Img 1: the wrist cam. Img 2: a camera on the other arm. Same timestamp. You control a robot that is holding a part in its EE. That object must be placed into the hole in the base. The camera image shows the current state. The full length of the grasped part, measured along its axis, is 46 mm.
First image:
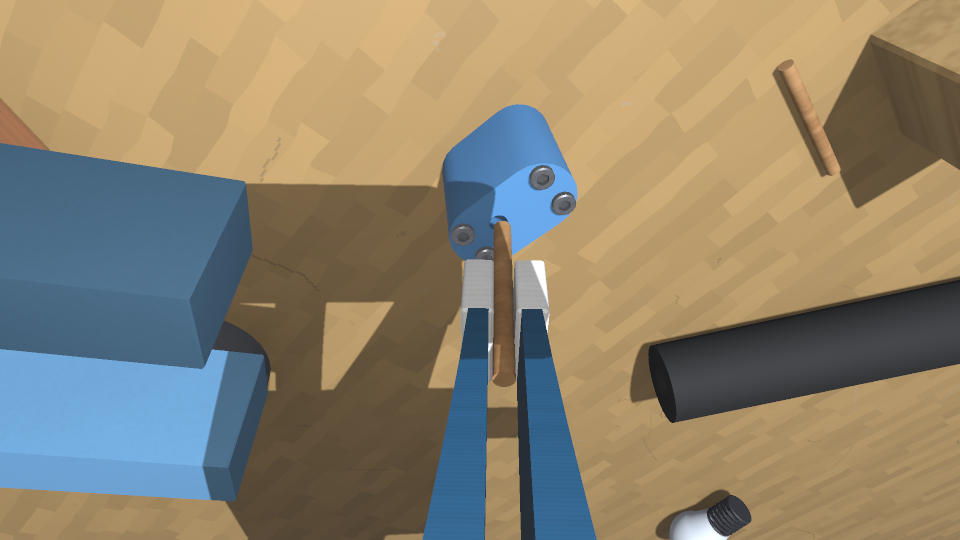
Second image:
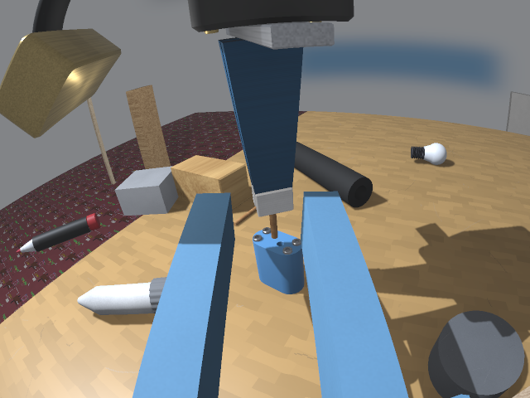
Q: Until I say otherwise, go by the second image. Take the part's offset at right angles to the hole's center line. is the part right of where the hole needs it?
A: no

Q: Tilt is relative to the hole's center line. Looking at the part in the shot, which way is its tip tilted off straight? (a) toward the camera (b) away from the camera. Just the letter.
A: b
